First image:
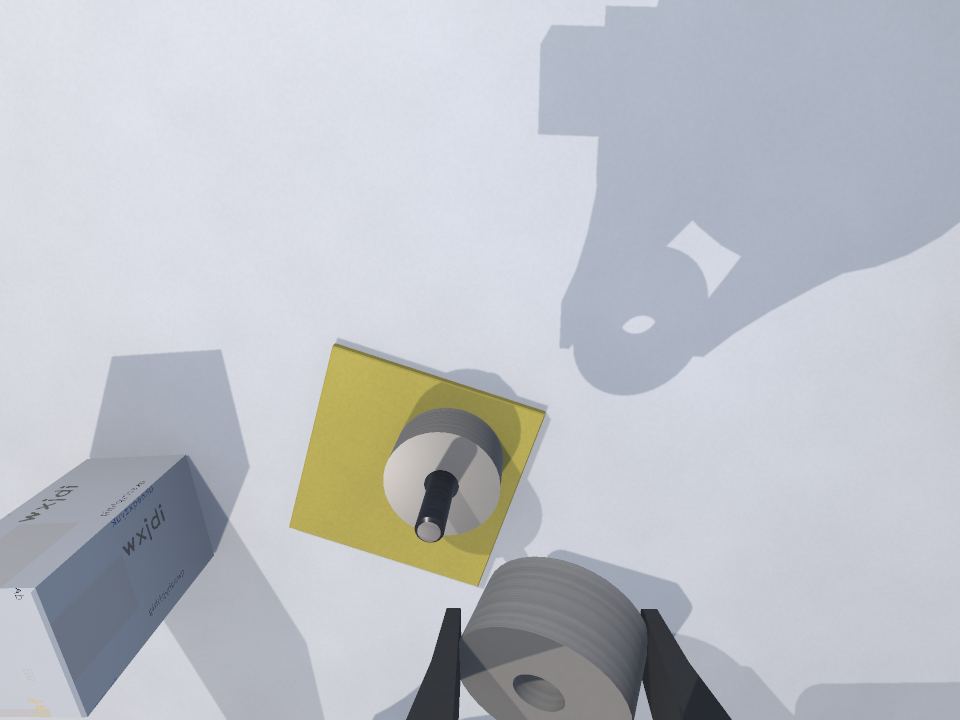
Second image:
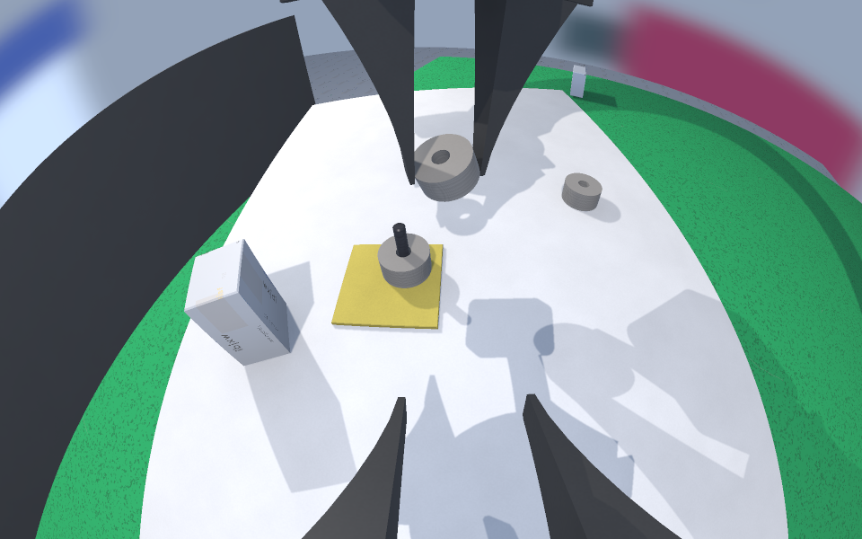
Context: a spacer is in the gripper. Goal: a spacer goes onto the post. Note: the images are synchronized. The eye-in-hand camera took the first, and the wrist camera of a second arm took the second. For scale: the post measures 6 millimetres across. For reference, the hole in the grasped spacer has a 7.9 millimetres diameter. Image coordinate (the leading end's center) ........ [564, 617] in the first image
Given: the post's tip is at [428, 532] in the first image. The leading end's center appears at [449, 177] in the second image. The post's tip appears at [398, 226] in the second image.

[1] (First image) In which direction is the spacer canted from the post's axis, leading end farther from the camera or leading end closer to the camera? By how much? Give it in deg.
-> closer, 13°

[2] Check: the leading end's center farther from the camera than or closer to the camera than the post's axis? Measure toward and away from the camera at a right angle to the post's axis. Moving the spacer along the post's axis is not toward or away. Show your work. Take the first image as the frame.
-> The first image: leading end at [564, 617], post at [428, 532]
The second image: leading end at [449, 177], post at [398, 226]
Let g be the gap along the axis, d the offset away from the first image's camera, and s the offset to the right in the first image
s ≈ 25.4 mm
In the first image it looks 7.3 mm out along the axis: 0.6 g + 0.79 d - 0.14 s = 7.3
In the second image it looks 17.0 mm out along the axis: 0.75 g - 0.66 d - 0.02 s = 17.0
Solving: g = 21.2 mm, d = -2.4 mm
Answer: closer

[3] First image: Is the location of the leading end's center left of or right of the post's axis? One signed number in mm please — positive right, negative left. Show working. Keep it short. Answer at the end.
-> Leading end at [564, 617], post at [428, 532]
Gap along the axis ≈ 21.3 mm
Pushed straight on, it lands at [558, 536]
Its miss has a component of 129.7 px right
Scale that way ≈ 5.11 px/mm
Offset = 129.7 / 5.11 = 25.4 mm
Answer: 25.4

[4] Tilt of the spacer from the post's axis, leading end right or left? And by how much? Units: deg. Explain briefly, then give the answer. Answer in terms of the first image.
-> Leading end at [564, 617]
10 mm back along its center line: [545, 672]
If it were straight, that would be at [568, 668]
The difference has a component of 20.7 px left
At about 6.89 px/mm, that's 20.7 / 6.89 = 3.0 mm
Its rear end leans asin(3.0 / 10) = 17° that way, so its leading end points right
Answer: right, 17°
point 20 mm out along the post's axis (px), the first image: [409, 604]
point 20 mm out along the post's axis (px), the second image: [392, 191]
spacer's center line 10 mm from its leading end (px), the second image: [443, 162]
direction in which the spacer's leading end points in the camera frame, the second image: [0.33, 0.39, 0.86]
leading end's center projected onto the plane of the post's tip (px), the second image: [451, 214]
